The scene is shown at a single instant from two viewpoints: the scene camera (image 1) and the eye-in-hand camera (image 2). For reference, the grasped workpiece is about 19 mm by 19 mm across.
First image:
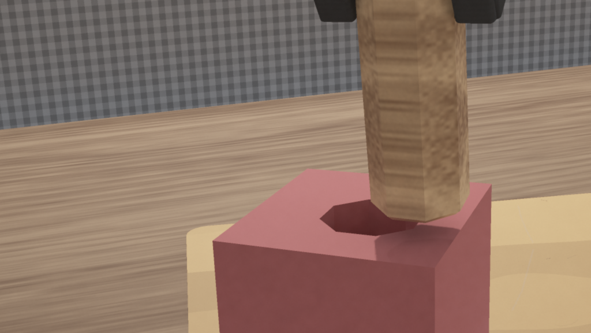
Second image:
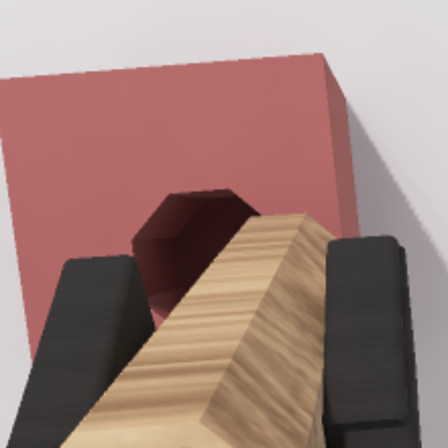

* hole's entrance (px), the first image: (372, 216)
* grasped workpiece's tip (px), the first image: (420, 202)
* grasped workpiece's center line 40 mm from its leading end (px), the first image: (410, 16)
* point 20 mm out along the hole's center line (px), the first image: (370, 128)
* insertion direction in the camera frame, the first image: [0.05, 0.95, 0.29]
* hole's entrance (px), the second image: (207, 263)
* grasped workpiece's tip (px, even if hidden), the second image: (286, 279)
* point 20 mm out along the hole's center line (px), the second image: (181, 268)
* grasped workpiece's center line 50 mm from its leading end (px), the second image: (244, 371)
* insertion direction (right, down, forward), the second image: [-0.08, -0.11, 0.99]
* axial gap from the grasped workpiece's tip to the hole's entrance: 5.5 mm
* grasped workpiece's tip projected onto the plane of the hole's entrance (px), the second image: (290, 277)
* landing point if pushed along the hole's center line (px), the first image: (420, 227)
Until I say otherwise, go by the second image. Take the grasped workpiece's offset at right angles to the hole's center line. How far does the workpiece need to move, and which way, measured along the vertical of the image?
2.2 mm toward the top
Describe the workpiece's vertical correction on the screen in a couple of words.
Move it up
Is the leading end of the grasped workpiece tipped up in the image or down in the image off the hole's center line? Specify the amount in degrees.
up, 8°
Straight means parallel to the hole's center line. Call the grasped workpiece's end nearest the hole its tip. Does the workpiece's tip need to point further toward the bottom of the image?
Yes
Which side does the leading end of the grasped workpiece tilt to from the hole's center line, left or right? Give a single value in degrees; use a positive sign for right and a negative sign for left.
-1
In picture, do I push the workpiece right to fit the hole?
No
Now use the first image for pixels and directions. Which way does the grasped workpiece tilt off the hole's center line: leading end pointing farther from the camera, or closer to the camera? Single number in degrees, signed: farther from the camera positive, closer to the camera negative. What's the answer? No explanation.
8
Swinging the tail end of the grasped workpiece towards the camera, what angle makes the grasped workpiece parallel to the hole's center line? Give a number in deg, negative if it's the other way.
-8
